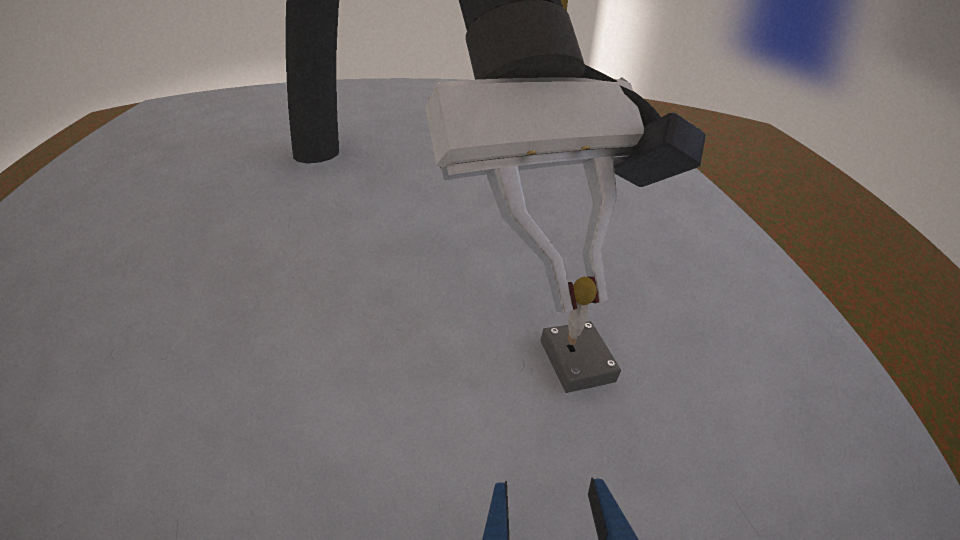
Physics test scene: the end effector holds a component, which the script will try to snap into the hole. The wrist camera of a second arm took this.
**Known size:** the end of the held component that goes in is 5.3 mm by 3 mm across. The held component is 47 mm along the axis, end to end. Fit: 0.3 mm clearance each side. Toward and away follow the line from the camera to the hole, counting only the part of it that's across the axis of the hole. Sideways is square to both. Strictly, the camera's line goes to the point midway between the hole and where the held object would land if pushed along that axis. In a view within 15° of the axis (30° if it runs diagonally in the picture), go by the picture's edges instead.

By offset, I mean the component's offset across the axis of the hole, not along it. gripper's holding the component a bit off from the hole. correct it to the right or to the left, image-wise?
to the right
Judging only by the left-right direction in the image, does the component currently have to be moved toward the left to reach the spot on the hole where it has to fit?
No
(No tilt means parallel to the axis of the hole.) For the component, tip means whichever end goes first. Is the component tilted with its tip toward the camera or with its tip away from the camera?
It's tilted 2° with its tip away from the camera.
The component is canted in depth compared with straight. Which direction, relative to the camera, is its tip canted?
Away from the camera
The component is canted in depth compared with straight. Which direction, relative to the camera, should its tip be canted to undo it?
Toward the camera
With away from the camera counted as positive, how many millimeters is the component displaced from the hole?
-4 mm
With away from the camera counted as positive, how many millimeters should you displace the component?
4 mm
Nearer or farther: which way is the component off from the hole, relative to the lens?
Nearer
